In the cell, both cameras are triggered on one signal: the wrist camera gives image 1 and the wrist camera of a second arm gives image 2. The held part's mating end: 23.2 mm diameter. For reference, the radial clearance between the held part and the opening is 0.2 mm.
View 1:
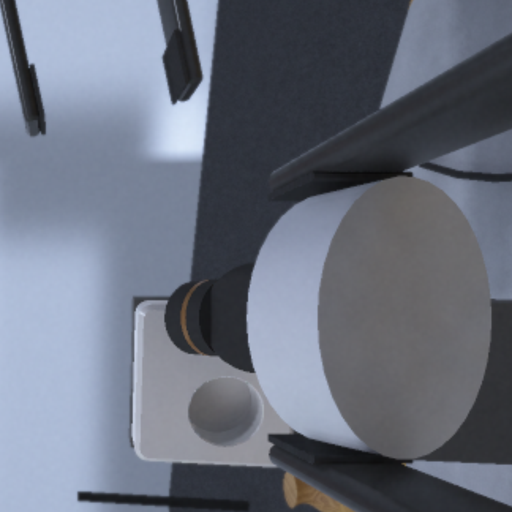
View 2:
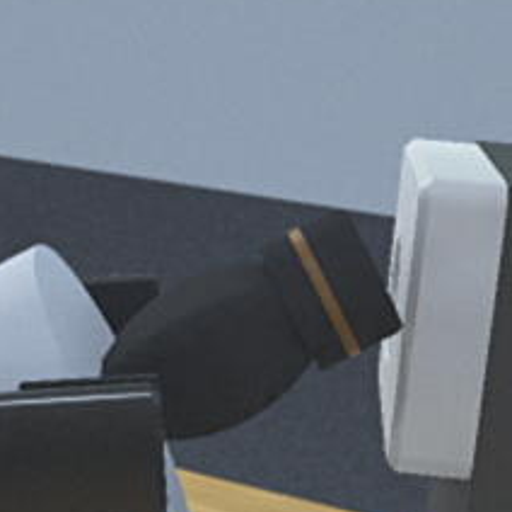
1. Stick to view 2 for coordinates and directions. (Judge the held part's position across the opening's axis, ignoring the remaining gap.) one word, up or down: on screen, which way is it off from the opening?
up
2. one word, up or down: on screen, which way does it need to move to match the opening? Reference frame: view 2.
down
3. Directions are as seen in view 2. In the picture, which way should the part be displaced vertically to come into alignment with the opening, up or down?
Down
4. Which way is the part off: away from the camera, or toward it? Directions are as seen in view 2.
toward
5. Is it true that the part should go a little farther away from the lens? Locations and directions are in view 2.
Yes
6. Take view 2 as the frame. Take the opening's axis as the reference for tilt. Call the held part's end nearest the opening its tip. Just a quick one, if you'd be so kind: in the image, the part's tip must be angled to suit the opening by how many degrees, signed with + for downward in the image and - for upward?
+33°
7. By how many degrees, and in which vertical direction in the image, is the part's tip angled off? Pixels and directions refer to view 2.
33° up
